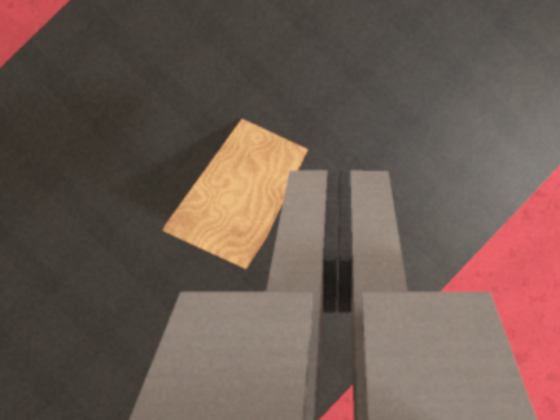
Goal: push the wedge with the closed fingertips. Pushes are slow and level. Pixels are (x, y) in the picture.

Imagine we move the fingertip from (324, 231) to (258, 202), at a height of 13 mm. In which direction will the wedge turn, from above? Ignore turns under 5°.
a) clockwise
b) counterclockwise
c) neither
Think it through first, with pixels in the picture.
In the picture, it goes mostly left.
The center of mass is at (241, 196).
The push's line passes through the center of mass.
Pushing left, through the center of mass, slides it with almost no turn.
Answer: c
